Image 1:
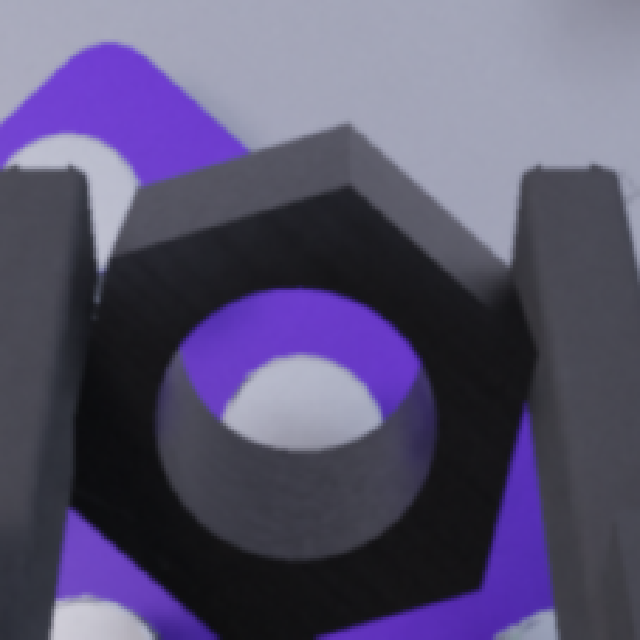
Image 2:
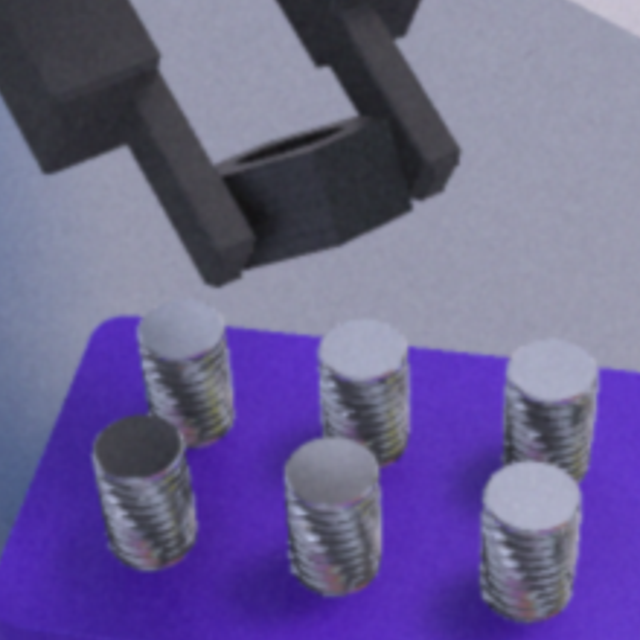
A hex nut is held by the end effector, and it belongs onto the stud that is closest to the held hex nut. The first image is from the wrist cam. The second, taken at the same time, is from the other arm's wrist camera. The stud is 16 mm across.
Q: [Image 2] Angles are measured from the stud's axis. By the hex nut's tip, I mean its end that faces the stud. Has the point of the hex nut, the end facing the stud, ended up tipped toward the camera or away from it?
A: Toward the camera
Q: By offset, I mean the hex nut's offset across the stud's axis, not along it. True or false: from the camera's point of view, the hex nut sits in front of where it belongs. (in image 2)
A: False
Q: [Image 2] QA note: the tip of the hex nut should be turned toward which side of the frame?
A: Left
